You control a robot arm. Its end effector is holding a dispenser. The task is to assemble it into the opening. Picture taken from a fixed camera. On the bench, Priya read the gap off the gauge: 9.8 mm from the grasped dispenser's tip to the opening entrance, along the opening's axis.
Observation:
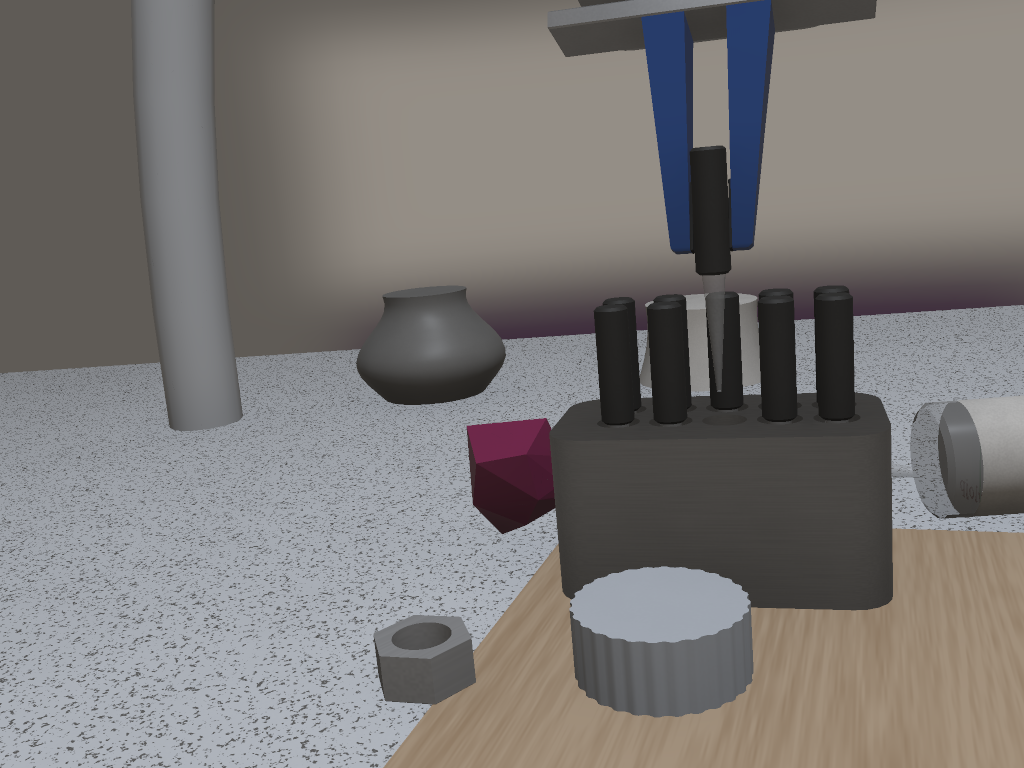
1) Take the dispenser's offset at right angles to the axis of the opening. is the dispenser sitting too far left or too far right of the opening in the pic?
too far left
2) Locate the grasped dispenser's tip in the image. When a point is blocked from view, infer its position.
(719, 391)
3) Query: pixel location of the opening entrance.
(724, 420)
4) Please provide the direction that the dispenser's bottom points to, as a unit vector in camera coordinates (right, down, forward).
[0.09, 0.98, 0.20]
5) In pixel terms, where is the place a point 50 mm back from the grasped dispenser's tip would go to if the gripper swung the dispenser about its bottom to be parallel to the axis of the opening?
(711, 233)
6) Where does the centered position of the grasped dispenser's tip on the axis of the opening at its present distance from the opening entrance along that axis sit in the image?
(723, 390)
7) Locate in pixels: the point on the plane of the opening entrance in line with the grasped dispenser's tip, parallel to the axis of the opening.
(720, 420)
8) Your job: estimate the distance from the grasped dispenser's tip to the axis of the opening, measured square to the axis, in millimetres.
1.6 mm
